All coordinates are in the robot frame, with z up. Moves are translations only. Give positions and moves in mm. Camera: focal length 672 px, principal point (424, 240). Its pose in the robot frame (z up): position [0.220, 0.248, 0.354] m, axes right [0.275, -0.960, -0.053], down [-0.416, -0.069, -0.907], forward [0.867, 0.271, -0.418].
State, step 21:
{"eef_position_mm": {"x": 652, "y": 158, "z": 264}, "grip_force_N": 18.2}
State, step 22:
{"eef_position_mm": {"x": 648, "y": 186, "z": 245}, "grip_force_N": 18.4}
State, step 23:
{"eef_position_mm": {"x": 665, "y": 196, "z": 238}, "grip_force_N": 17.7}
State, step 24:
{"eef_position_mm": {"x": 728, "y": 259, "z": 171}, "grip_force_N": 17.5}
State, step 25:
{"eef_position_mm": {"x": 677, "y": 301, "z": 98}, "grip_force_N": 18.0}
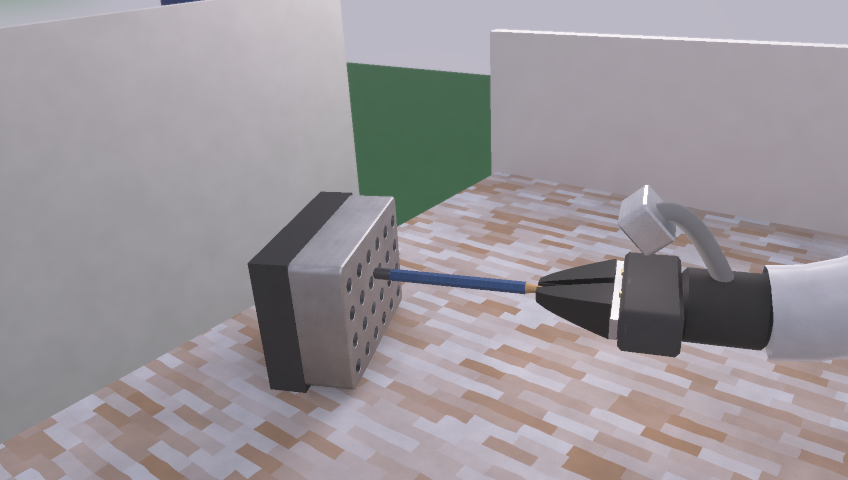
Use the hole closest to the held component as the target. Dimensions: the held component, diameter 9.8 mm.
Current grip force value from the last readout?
18.0 N

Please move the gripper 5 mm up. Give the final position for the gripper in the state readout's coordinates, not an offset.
{"x": 677, "y": 301, "z": 103}
